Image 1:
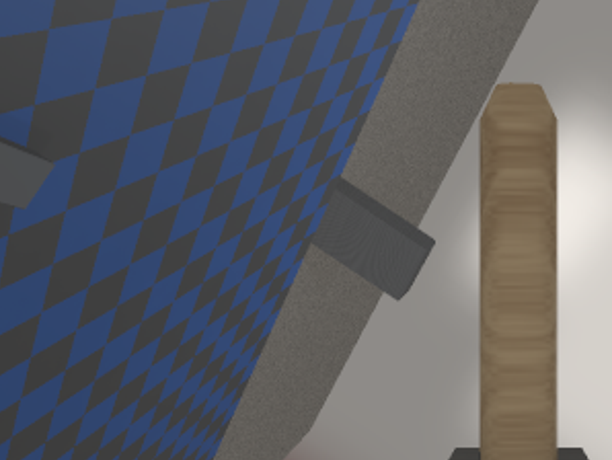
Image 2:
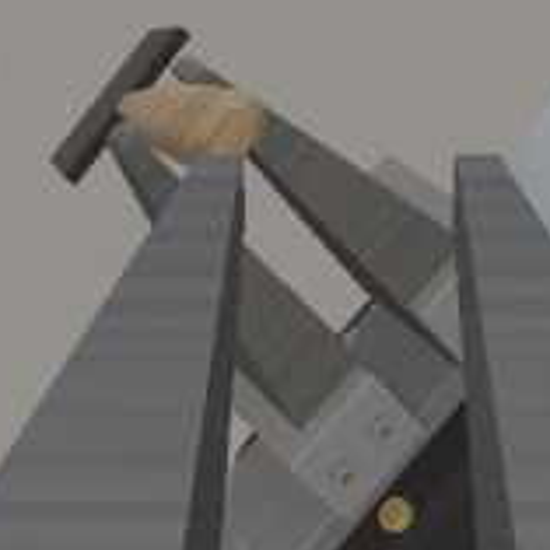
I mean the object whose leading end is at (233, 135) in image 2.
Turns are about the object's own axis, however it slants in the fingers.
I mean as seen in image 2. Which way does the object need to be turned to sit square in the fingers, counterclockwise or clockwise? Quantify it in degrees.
7° clockwise
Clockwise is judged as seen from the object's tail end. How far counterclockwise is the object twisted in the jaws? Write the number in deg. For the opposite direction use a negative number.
-7
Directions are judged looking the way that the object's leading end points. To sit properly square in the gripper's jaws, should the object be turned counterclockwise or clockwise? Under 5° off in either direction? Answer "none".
Counterclockwise
